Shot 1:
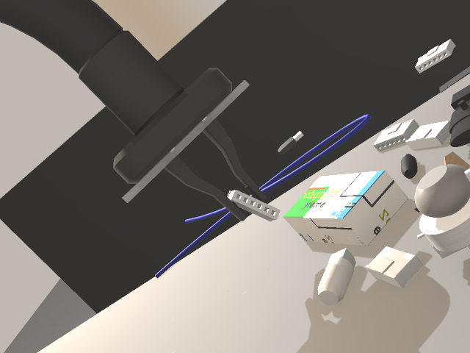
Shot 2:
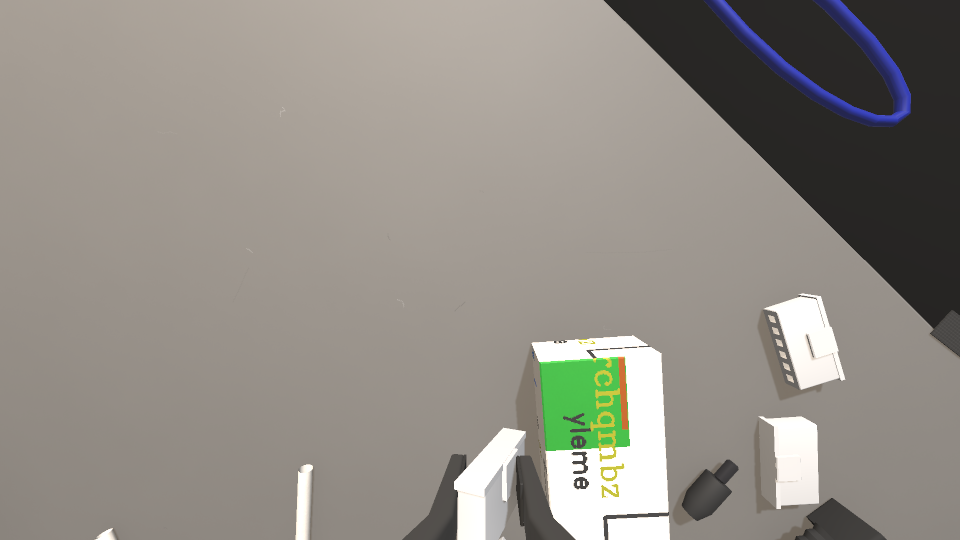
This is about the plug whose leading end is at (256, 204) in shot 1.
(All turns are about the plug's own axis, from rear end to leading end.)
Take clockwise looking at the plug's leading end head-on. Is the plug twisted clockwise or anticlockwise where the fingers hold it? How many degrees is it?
anticlockwise, 21°
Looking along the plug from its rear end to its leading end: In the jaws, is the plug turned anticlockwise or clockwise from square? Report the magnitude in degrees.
clockwise, 21°
